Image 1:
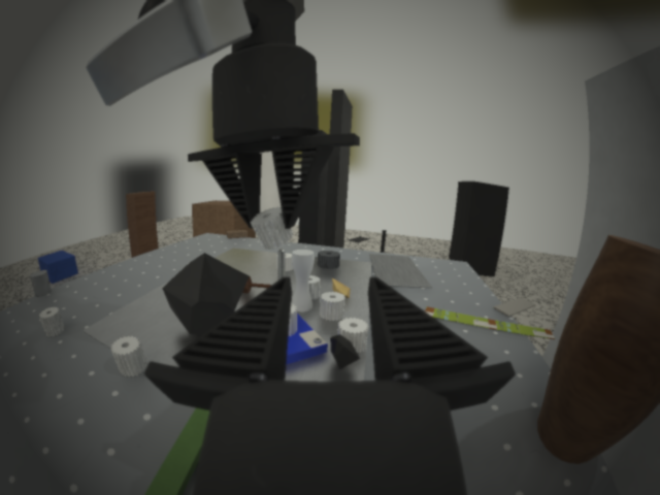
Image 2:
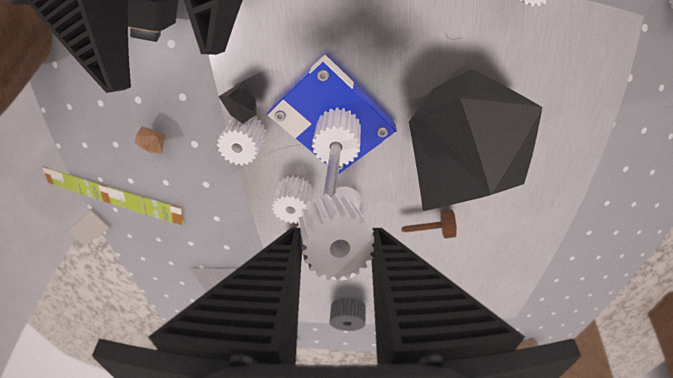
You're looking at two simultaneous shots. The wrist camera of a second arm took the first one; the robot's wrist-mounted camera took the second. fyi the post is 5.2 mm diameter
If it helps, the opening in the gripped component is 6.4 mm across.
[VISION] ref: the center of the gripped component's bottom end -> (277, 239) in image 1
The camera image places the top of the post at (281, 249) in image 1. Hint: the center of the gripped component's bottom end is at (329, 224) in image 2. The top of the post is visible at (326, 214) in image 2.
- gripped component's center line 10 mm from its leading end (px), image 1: (272, 227)
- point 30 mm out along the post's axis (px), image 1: (282, 206)
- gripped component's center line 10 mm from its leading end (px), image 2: (334, 236)
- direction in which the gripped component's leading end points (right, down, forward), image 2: [-0.18, -0.30, 0.94]
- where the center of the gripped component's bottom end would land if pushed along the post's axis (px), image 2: (331, 209)
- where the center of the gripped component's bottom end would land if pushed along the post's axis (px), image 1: (277, 249)

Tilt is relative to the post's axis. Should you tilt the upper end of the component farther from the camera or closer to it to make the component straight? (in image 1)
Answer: farther

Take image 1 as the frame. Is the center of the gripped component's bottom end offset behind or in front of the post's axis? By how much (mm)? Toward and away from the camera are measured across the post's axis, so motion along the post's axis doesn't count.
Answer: 1.8 mm in front

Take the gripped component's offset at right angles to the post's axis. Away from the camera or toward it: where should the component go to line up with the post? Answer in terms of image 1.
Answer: Away from it

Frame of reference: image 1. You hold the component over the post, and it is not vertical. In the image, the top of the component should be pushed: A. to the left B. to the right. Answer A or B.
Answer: B

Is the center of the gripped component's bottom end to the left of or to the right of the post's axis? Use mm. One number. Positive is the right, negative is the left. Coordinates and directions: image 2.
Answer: +1.5

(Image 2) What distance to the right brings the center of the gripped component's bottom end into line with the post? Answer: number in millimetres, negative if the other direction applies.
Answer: -1.5

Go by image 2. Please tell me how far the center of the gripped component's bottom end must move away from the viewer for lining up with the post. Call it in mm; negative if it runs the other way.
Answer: +2.9

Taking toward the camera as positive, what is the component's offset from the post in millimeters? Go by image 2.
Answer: 2.9 mm
